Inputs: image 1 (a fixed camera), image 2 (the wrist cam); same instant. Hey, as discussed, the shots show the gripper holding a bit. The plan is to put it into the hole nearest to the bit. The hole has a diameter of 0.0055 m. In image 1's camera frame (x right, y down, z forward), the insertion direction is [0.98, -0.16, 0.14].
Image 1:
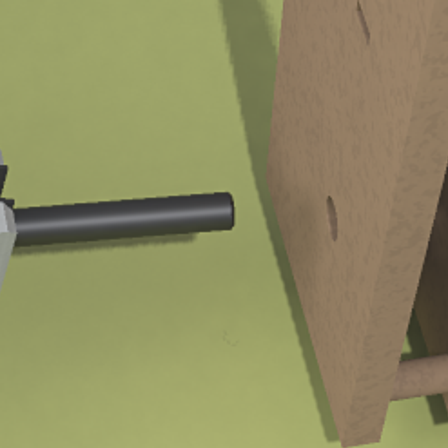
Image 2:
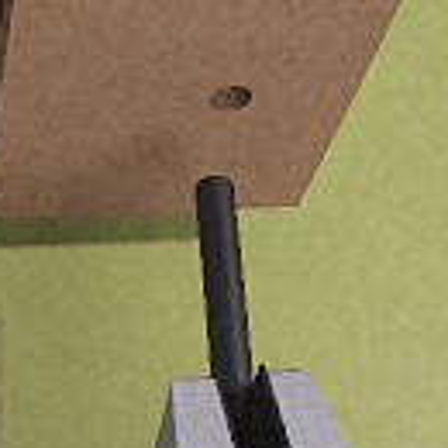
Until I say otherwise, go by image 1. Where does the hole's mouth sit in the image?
(331, 218)
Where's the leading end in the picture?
(232, 210)
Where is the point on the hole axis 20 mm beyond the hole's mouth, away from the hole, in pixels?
(169, 242)
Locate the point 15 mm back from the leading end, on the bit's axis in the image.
(109, 220)
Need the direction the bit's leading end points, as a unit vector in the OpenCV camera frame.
[0.99, -0.09, 0.10]
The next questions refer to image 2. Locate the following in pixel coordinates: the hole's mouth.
(230, 99)
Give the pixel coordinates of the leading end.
(213, 183)
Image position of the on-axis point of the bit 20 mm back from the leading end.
(228, 338)
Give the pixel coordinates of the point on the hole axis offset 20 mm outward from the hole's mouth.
(261, 242)
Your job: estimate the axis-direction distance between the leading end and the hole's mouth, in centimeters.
1.1 cm
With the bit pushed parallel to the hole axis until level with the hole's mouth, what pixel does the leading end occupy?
(197, 104)
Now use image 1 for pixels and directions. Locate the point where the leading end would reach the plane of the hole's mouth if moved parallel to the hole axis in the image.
(323, 197)
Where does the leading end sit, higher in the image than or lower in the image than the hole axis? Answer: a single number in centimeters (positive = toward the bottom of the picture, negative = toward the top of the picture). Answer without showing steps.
-0.3
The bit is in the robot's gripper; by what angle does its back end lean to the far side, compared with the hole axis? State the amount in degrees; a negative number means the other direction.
3
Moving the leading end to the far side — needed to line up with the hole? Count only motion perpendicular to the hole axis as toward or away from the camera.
no
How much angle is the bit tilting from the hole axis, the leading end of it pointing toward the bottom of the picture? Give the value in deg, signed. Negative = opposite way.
3
